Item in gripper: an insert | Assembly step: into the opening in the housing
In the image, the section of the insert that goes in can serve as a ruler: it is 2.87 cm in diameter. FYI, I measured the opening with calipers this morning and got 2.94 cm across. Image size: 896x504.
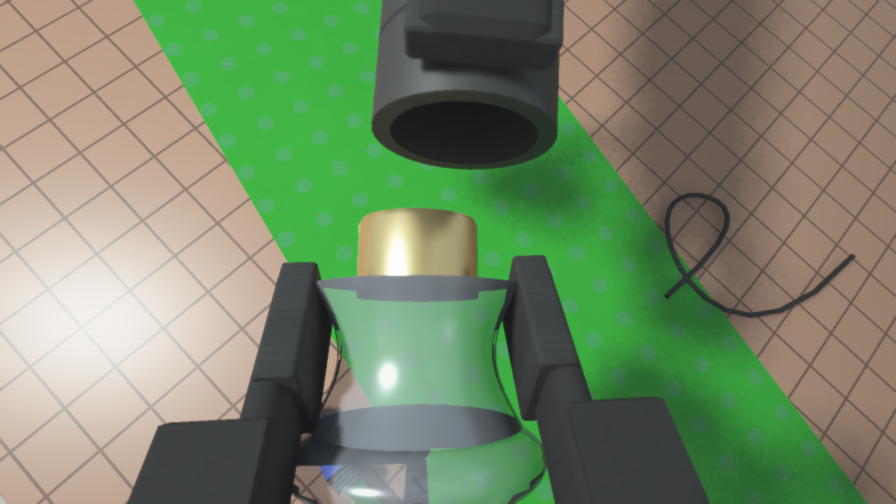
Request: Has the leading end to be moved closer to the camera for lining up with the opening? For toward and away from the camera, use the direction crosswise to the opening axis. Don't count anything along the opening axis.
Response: Yes
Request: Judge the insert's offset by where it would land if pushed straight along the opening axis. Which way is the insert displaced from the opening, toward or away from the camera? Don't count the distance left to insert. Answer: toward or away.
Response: away
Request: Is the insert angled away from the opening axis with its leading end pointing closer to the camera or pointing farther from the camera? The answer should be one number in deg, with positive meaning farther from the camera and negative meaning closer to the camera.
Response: 0
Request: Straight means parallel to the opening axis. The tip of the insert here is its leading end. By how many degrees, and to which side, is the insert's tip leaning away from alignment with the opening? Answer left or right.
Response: 3 degrees, left
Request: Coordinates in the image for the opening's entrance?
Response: (463, 137)
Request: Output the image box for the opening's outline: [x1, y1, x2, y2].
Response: [390, 101, 537, 164]
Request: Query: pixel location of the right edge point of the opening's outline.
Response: (536, 142)
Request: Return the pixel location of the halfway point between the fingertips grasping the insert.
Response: (417, 292)
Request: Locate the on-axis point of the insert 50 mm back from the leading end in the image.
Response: (416, 437)
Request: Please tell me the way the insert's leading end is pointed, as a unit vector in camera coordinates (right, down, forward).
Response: [0.00, -0.99, 0.15]
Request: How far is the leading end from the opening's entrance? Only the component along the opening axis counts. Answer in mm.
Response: 13 mm
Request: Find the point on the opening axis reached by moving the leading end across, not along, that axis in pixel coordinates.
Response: (460, 199)
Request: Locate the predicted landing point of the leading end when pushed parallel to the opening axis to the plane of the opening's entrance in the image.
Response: (422, 172)
